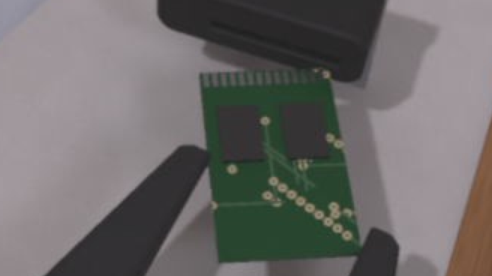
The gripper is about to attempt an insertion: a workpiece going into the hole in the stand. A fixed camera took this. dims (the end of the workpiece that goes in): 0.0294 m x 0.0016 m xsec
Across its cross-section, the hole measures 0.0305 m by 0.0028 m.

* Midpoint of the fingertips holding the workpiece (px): (288, 193)
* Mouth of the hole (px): (274, 44)
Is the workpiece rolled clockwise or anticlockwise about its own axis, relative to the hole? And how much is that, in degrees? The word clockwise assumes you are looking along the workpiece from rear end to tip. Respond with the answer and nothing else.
0 degrees
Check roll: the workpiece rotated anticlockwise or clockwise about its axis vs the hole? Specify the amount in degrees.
0 degrees
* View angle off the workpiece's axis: 54 degrees
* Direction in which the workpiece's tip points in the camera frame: [-0.08, -0.75, 0.66]
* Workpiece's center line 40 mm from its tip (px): (286, 230)
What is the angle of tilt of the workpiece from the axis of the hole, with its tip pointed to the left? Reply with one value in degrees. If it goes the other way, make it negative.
24
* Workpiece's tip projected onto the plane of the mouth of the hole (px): (273, 47)
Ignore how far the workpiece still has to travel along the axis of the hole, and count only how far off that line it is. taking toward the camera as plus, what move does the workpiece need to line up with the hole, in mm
+1.2 mm
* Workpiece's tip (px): (263, 72)
